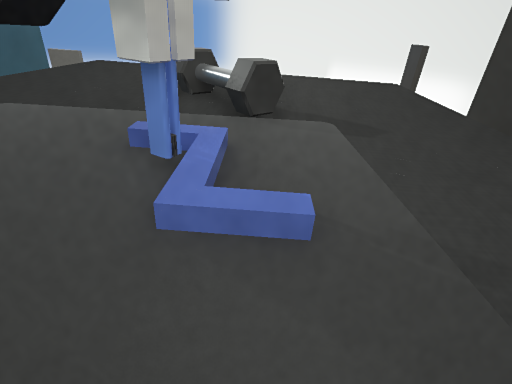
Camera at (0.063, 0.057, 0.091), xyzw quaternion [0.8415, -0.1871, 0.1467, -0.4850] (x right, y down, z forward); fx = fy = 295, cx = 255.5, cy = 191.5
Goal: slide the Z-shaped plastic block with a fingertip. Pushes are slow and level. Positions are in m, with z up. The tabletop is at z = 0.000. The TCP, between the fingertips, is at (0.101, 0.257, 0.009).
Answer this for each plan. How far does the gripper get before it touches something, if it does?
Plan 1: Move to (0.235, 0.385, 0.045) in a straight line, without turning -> About 0.022 m
